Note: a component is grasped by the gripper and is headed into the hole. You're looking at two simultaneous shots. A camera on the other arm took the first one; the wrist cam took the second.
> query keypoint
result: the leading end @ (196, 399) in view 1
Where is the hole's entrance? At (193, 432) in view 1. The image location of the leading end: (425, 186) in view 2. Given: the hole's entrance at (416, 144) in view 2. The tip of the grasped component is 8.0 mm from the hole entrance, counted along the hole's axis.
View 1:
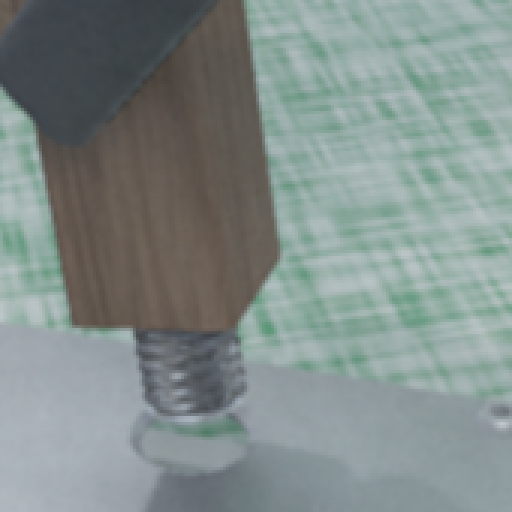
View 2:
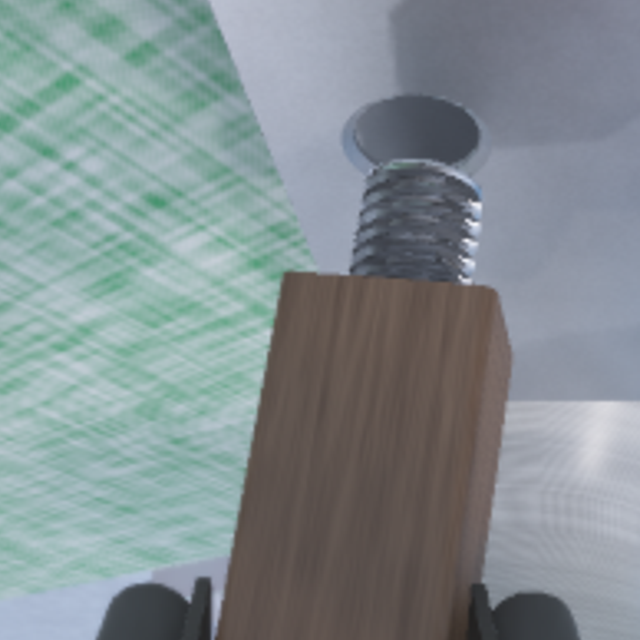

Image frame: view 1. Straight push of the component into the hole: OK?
Not yet. Swing the component's tail end 6.1 deg right and 9.1 deg toward the camera, pivoting on its leading end. Shift the component 0.7 mm left and 2.2 mm away from the camera. Then slide it straight in.
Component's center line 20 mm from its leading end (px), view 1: (176, 279)
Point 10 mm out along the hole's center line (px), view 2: (411, 205)
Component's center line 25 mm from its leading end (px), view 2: (395, 369)
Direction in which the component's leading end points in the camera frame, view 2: [0.17, -0.92, 0.35]
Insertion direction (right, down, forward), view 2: [0.09, -0.86, 0.51]
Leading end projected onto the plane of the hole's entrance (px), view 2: (428, 137)
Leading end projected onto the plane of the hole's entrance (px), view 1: (198, 440)
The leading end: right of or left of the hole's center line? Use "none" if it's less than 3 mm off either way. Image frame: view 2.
none
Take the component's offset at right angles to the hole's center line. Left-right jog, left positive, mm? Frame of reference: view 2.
1.5 mm
